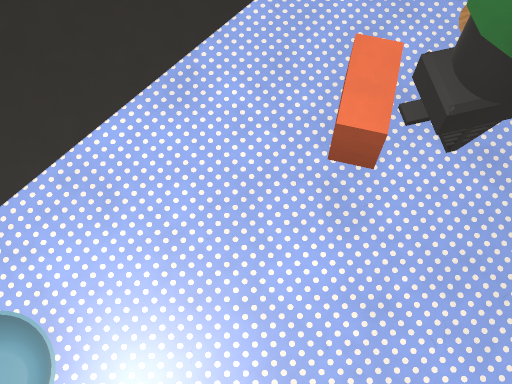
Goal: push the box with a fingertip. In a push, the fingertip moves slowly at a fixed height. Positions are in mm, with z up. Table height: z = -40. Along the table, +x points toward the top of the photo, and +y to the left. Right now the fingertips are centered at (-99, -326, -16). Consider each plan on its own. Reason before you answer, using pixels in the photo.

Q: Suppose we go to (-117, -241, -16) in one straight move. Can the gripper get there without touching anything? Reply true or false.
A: Path of the gripper's tip: (448, 146) to (346, 165)
Height above the table: 24 mm to 24 mm
After 36 mm, a finger hits the box at (388, 128).
Answer: false

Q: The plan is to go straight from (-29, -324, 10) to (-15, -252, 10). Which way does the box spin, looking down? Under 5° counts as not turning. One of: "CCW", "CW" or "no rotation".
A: Center of mass: (364, 102)
Path: (444, 56) to (356, 42)
Looking along the push, its line passes 44 mm right of the center of mass.
Pushing on the right turns it counterclockwise.
Answer: CCW
